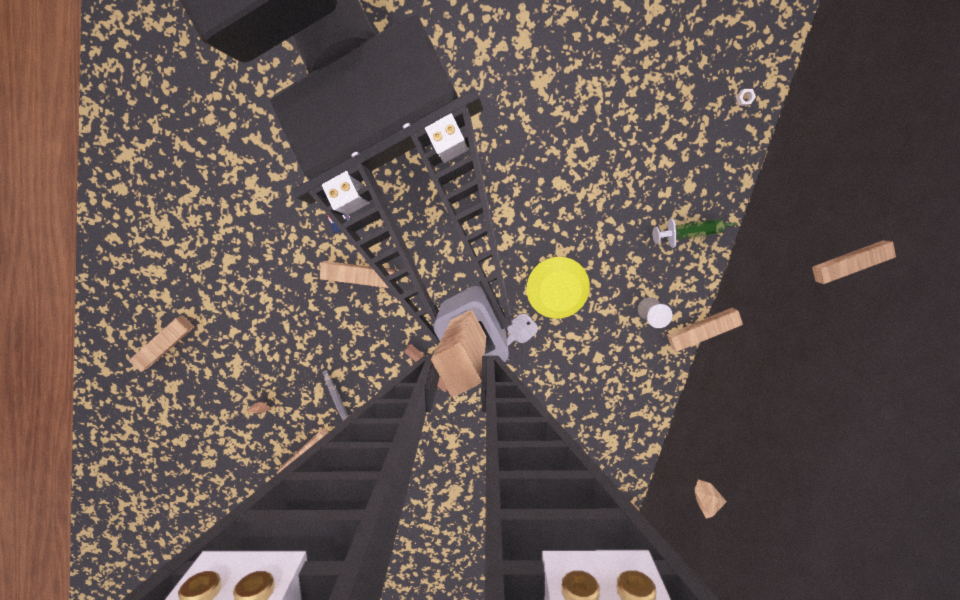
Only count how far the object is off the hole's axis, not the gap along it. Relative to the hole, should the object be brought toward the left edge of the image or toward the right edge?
It should be brought toward the right edge.

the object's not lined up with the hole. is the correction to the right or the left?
to the right

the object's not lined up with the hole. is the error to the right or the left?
to the left

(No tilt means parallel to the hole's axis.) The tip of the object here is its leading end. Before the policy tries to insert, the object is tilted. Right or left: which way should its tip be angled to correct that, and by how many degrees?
Left, 2 degrees

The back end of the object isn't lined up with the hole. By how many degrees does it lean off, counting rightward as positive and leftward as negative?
-2°

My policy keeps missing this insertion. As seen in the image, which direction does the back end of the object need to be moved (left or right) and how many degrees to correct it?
Right, 2 degrees

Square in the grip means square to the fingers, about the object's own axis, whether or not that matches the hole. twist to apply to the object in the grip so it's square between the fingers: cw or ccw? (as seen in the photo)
cw

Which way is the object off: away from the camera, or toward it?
toward

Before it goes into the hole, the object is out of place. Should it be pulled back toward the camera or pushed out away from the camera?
Pushed out

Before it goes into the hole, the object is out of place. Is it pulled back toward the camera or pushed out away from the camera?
Pulled back

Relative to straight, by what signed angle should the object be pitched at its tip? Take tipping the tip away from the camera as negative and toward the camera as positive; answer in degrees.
+6°

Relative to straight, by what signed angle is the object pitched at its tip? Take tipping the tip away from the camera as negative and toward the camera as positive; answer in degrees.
-6°

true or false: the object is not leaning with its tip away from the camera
false
